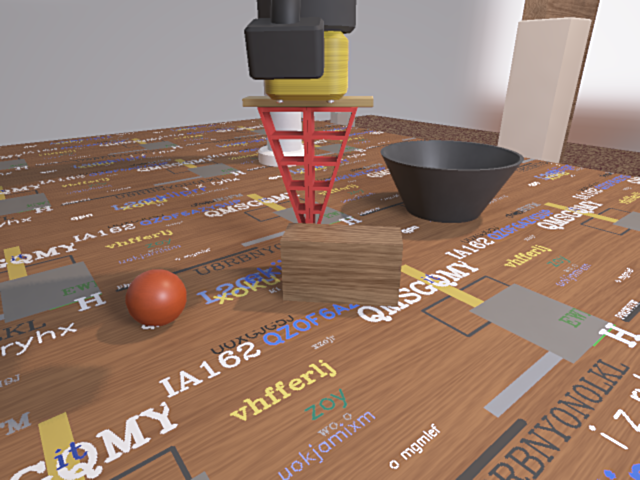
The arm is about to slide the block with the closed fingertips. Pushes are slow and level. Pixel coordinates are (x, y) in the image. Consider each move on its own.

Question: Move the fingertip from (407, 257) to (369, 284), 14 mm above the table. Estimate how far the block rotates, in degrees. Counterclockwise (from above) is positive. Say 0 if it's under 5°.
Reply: -41

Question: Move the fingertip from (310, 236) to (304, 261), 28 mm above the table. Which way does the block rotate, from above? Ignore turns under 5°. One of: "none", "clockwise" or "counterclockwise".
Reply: counterclockwise

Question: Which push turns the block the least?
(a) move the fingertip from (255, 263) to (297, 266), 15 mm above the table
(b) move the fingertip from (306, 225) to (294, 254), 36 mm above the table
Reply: (a)

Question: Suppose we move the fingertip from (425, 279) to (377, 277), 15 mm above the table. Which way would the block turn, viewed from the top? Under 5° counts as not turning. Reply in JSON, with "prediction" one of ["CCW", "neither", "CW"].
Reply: {"prediction": "neither"}

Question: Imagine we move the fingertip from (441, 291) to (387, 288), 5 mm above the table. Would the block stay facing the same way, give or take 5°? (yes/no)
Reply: yes

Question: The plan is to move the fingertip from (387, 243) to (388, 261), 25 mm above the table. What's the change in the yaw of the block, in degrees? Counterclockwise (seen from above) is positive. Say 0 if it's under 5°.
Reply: -22

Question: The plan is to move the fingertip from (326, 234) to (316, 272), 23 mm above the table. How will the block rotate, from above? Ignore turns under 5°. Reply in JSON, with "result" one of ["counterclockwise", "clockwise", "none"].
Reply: {"result": "counterclockwise"}

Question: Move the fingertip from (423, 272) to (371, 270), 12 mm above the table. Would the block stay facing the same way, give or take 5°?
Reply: No.

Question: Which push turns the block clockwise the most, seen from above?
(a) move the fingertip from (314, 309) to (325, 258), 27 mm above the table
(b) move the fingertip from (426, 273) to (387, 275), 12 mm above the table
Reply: (a)
